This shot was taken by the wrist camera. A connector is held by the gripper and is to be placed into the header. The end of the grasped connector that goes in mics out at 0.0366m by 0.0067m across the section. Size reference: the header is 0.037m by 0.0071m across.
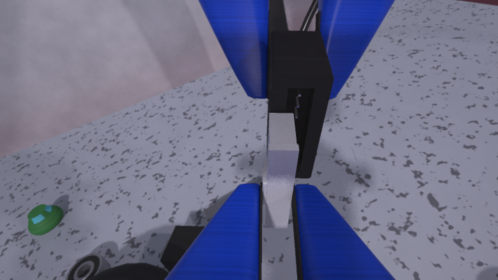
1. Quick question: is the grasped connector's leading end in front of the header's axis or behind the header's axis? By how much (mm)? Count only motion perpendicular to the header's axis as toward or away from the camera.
behind, 7.0 mm

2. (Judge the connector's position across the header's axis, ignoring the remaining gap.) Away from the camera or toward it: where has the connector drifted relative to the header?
Away from it

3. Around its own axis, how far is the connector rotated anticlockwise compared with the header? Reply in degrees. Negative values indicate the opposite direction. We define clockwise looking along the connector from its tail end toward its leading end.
0

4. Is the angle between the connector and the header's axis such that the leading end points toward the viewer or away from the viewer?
away

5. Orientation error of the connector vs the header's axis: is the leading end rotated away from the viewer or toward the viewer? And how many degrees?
away, 2°

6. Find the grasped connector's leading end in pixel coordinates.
(277,155)

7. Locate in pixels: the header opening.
(294,135)

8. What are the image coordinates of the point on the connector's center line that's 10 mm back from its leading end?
(278,181)

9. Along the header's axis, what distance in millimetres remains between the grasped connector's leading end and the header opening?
1.7 mm

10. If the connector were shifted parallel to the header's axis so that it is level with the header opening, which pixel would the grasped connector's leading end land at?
(277,151)

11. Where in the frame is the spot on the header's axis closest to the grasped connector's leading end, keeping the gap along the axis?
(295,139)

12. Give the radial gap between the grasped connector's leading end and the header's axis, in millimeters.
9.1 mm
